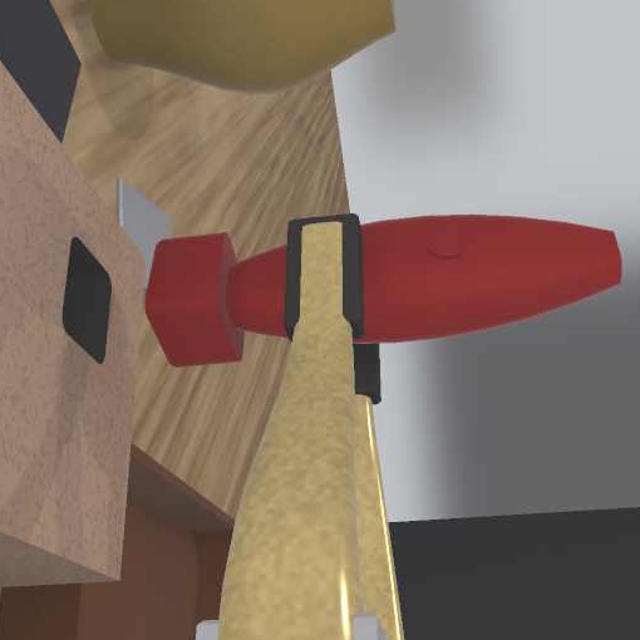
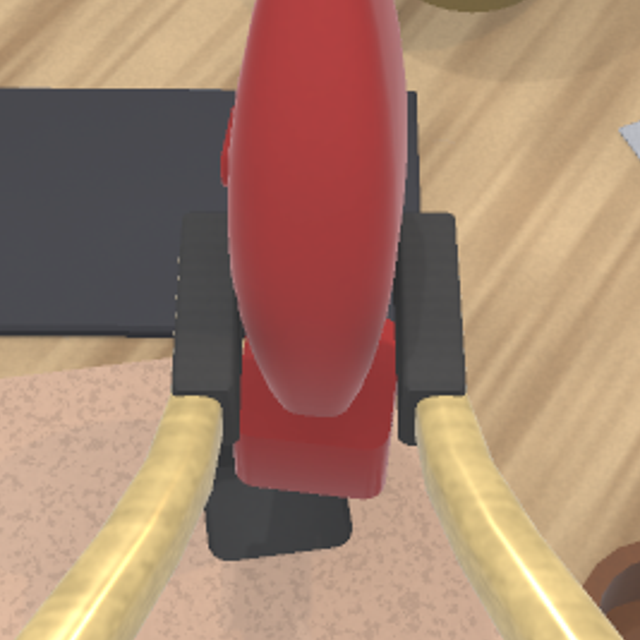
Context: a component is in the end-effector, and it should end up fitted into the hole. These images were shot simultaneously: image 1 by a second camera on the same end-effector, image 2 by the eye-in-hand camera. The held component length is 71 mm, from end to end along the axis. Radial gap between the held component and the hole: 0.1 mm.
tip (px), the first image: (165, 304)
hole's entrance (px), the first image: (88, 301)
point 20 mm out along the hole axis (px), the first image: (212, 289)
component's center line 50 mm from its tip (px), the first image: (478, 271)
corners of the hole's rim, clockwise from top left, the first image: (72, 230), (112, 278), (103, 368), (60, 327)
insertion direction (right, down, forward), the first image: [-0.99, 0.09, 0.13]
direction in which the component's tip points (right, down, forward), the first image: [-0.99, 0.10, 0.12]
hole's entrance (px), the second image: (274, 489)
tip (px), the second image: (317, 430)
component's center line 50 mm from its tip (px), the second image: (319, 120)
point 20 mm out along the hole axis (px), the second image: (269, 399)
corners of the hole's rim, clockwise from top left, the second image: (195, 436), (334, 419), (355, 544), (210, 564)
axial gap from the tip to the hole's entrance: 10.7 mm
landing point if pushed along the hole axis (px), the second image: (317, 477)
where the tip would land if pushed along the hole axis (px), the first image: (101, 310)
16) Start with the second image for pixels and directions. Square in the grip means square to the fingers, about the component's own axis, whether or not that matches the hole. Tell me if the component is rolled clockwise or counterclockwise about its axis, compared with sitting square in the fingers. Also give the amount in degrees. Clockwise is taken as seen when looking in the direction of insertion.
clockwise, 8 deg
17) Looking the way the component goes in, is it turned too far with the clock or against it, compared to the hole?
With it
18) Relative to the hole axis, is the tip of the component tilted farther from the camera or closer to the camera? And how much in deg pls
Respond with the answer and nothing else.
closer, 1 deg
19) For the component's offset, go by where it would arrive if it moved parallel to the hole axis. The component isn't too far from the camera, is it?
Yes, it is.
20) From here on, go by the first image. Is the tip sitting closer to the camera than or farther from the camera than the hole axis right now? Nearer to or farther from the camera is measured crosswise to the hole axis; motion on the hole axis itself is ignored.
farther
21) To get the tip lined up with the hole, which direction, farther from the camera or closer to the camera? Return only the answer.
closer
